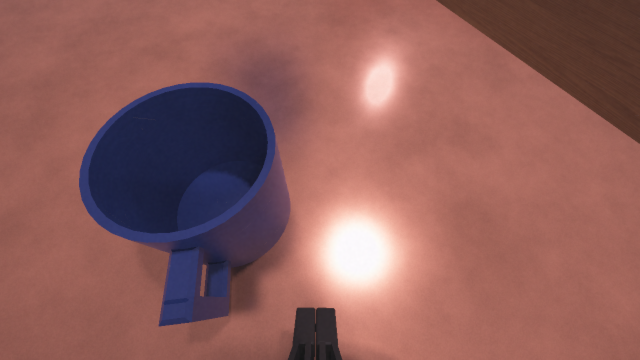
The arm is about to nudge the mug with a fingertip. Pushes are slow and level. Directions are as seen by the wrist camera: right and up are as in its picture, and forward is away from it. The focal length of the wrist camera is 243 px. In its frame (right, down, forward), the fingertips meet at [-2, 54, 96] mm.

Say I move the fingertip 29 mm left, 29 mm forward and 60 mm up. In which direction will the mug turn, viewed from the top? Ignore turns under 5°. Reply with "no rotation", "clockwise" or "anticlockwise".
anticlockwise

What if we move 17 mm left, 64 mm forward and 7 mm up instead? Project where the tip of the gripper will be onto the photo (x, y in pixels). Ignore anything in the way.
[291, 252]

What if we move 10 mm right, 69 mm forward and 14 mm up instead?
[332, 238]

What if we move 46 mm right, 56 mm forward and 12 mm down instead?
[391, 285]

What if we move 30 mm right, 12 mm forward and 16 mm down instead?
[384, 336]

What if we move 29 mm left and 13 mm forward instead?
[250, 300]

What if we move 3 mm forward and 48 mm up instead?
[315, 193]
